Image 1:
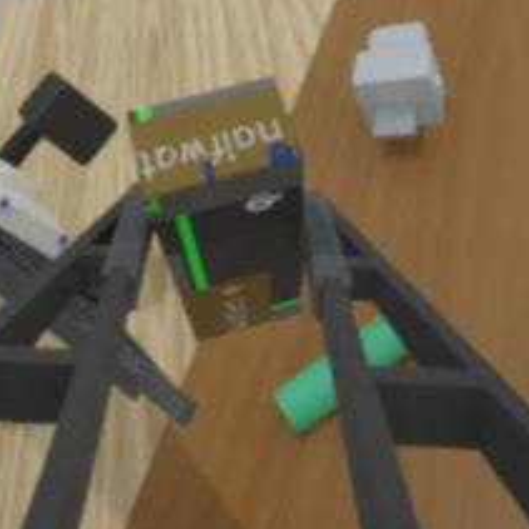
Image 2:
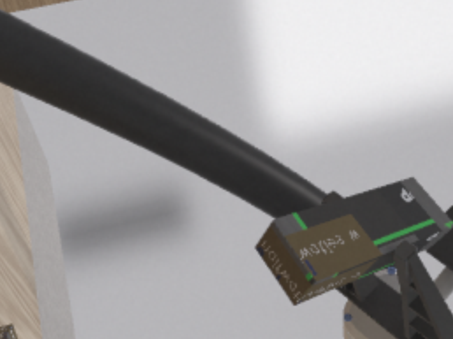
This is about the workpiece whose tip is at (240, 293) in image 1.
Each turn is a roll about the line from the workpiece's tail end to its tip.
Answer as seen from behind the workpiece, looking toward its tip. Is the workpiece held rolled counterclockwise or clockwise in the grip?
Counterclockwise
